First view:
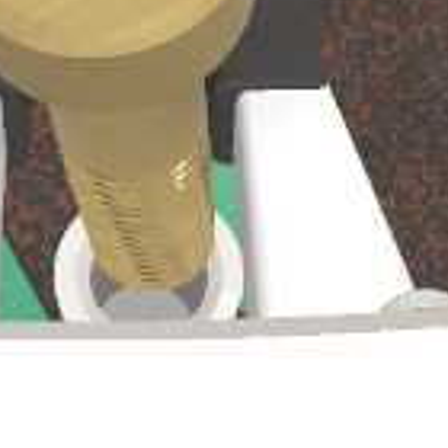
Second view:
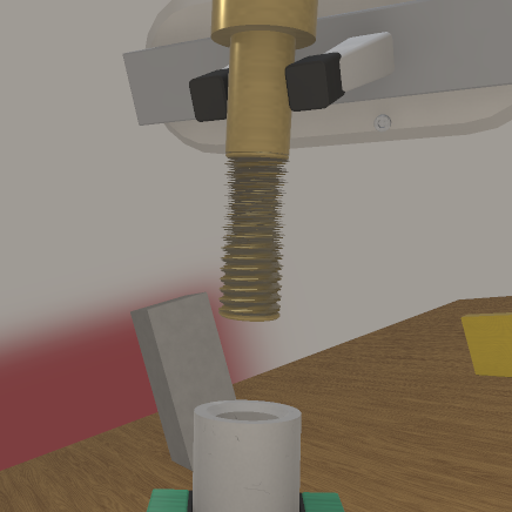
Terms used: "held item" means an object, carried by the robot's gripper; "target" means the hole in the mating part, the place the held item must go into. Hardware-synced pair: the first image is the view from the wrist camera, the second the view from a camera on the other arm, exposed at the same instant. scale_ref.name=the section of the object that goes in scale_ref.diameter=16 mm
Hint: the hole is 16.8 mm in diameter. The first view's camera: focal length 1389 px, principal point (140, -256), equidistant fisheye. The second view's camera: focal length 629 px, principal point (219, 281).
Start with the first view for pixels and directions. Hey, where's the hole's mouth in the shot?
(149, 274)

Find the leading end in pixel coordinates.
(152, 234)

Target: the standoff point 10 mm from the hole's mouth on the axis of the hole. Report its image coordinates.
(150, 259)

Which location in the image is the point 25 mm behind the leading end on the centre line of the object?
(139, 161)

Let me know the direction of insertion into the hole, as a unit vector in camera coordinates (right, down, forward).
[-0.01, 0.56, 0.83]

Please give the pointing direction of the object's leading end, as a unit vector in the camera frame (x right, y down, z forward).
[0.06, 0.63, 0.78]

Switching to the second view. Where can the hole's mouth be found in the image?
(247, 410)

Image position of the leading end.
(249, 316)

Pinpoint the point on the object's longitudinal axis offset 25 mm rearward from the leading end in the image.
(254, 215)

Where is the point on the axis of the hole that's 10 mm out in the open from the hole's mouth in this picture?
(248, 371)

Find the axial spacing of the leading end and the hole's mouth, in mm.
23.8

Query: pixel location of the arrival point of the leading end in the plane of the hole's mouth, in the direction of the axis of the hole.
(247, 410)

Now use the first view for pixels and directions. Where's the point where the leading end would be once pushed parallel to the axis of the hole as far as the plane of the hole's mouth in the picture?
(149, 274)

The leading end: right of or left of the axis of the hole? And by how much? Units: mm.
0.0 mm

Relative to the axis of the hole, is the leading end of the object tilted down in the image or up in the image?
down
